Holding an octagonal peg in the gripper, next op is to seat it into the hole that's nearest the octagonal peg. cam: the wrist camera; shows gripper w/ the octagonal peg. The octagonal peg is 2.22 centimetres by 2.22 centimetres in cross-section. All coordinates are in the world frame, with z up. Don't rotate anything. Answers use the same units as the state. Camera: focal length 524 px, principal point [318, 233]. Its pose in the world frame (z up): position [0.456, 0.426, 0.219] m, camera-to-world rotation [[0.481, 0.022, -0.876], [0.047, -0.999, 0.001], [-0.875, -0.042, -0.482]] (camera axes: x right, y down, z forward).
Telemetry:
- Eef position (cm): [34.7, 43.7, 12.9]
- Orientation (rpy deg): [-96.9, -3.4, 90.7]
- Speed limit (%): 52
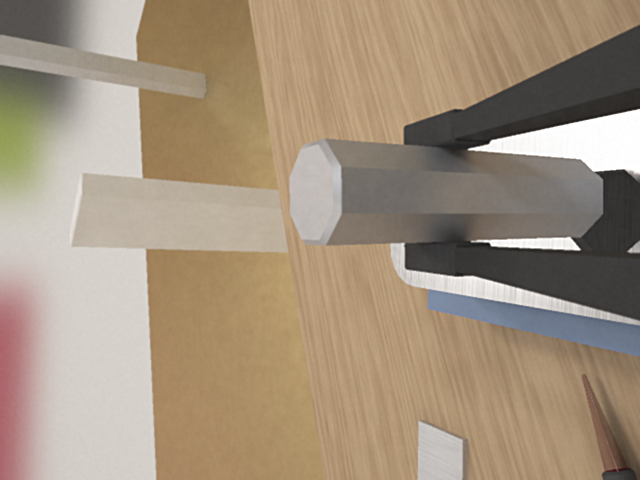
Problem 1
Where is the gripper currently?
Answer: [34.7, 43.7, 12.9]

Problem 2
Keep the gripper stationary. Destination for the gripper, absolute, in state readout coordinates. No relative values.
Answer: [34.7, 43.7, 12.9]

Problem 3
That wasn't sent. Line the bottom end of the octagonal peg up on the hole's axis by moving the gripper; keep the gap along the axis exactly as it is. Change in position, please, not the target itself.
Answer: [0.4, -0.4, 0.0]
